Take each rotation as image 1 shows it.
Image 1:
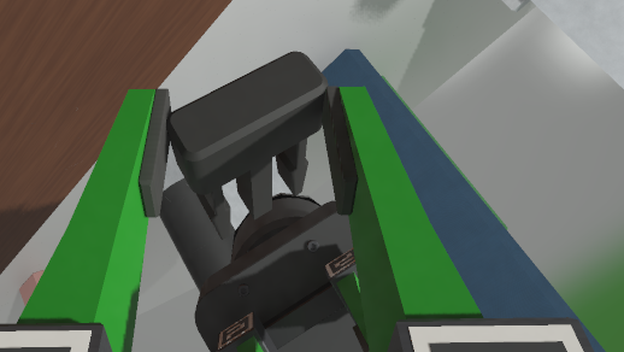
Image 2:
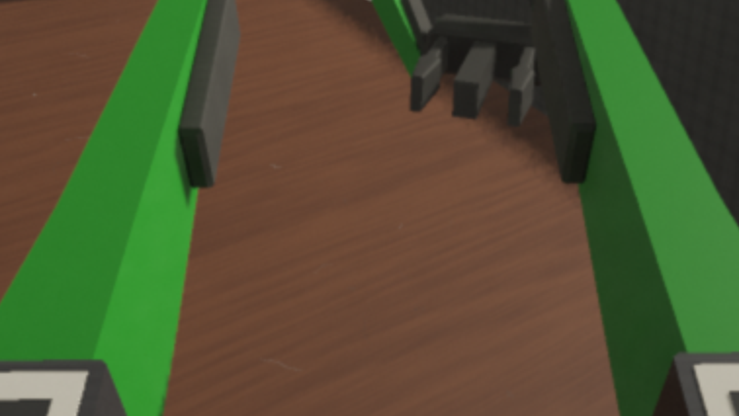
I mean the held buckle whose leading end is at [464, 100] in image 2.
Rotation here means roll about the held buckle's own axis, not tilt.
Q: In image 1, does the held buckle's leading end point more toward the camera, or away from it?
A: away

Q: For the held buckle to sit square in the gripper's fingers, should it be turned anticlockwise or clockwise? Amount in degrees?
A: 30 deg clockwise

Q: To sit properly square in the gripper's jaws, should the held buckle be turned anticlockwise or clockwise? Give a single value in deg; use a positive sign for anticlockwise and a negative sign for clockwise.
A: -30
